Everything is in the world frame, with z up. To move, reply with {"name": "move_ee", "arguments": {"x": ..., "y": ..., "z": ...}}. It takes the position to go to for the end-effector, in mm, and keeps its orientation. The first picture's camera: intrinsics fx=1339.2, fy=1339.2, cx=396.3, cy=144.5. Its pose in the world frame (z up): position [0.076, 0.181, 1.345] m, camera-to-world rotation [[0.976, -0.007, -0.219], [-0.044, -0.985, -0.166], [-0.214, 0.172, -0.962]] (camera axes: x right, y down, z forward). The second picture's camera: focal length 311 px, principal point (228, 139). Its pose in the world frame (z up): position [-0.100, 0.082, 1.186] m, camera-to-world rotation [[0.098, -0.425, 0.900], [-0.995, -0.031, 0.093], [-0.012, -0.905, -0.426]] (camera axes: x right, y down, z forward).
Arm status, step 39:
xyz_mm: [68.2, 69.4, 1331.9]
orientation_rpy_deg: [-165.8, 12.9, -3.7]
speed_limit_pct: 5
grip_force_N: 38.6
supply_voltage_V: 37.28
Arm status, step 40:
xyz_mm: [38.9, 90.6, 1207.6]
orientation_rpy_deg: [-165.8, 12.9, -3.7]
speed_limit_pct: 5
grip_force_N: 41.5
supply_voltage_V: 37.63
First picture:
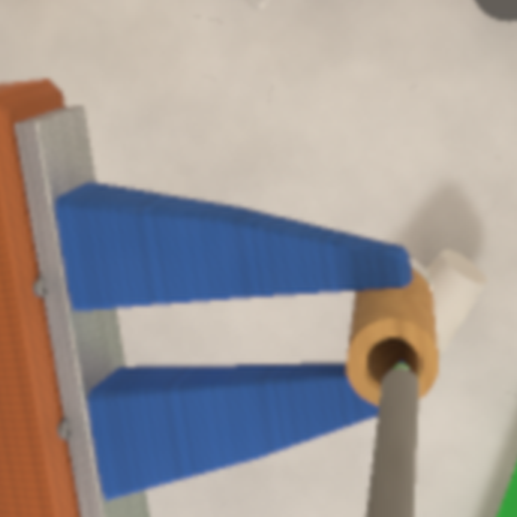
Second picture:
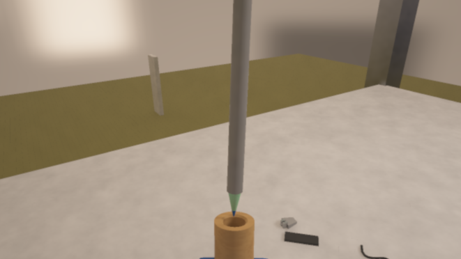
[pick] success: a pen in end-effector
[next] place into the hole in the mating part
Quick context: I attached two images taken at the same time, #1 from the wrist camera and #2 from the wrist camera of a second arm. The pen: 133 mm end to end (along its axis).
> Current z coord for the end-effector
1207.6 mm
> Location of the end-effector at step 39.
[68.2, 69.4, 1331.9]
